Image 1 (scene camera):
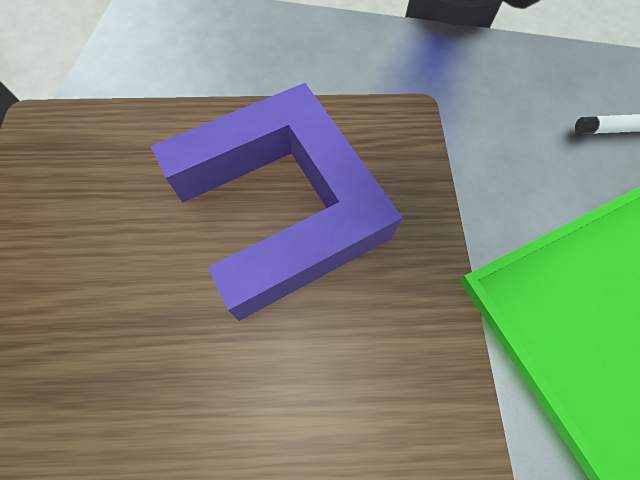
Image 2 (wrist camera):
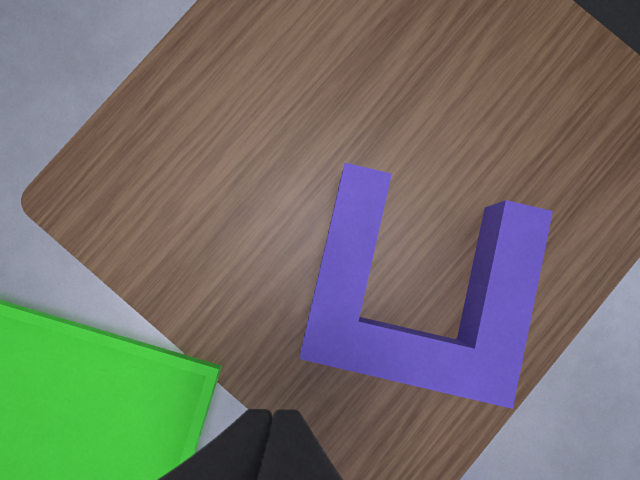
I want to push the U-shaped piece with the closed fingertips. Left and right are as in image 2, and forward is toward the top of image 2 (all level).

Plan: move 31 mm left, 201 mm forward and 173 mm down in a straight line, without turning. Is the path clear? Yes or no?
Yes
